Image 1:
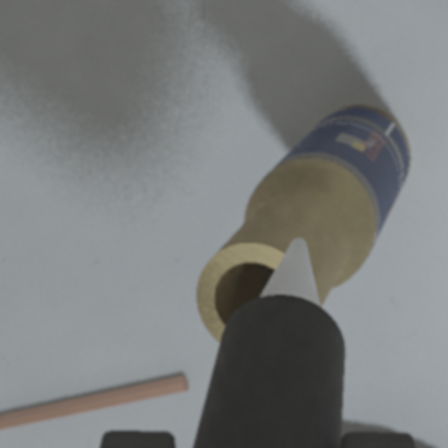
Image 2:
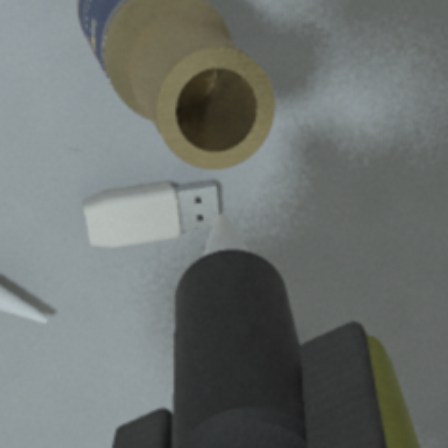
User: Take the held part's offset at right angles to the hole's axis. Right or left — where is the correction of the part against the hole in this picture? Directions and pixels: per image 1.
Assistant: Left

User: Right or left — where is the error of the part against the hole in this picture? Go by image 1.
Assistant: Right

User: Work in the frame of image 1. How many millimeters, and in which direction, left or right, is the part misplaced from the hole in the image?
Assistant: 9 mm, right

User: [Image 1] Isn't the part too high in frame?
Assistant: Yes

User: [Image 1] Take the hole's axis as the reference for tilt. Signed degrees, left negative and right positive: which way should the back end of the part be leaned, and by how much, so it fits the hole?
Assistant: -9°

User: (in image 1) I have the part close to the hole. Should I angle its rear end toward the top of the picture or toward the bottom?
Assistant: Top

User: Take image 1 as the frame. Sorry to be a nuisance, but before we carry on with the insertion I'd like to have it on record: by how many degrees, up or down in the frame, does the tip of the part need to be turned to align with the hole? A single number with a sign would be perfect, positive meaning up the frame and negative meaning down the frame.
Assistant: -6°
